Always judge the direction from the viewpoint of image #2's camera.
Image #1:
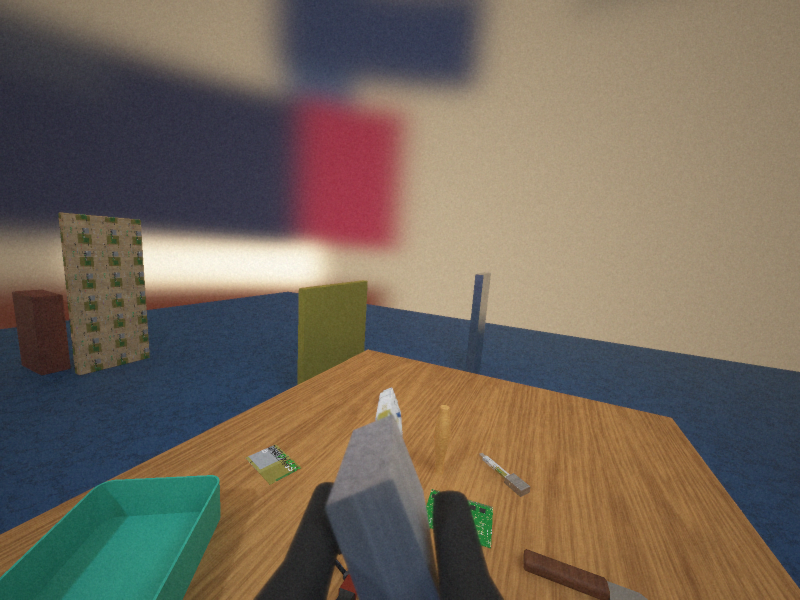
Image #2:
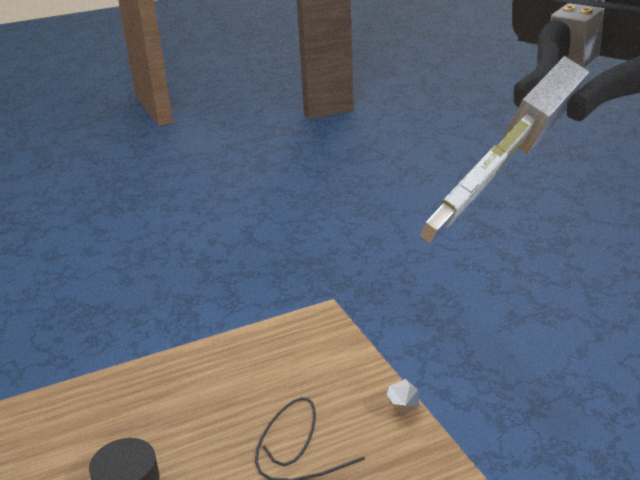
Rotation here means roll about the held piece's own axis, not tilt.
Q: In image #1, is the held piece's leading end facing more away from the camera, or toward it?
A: Away
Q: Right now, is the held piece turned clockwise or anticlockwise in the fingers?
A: Clockwise
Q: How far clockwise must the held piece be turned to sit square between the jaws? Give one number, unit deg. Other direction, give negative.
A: -25
